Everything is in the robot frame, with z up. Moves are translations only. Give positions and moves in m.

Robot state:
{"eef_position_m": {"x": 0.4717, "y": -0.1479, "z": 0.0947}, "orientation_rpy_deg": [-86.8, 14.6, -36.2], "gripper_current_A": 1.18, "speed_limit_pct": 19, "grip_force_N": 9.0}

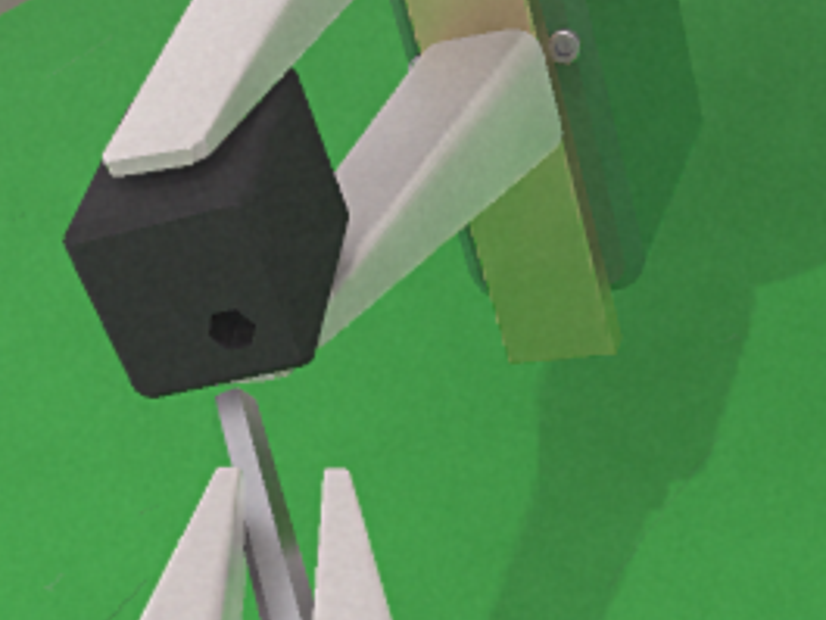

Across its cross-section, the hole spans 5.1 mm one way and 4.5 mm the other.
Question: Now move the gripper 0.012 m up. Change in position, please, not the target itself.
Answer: {"x": 0.0000, "y": 0.0000, "z": 0.0120}
